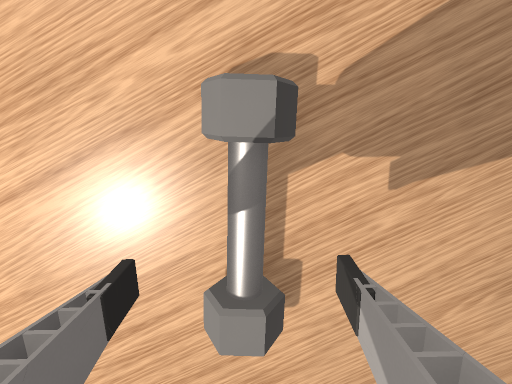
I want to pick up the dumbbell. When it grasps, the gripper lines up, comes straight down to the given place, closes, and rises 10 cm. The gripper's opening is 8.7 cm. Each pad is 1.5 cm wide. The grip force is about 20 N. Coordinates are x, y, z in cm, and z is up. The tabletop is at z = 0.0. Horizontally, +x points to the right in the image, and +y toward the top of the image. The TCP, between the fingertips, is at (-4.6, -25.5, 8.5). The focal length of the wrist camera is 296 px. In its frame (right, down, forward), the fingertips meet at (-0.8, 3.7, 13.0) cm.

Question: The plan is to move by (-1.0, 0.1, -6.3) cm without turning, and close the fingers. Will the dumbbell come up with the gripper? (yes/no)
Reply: yes

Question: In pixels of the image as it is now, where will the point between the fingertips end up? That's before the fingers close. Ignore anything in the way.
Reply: (227, 224)

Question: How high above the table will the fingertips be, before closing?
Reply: 2.2 cm

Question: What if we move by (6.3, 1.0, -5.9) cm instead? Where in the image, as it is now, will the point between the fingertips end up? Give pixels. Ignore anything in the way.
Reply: (344, 212)

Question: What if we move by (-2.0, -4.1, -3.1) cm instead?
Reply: (205, 311)

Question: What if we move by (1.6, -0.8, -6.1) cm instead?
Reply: (267, 238)

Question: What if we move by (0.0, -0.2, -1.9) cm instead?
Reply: (239, 258)
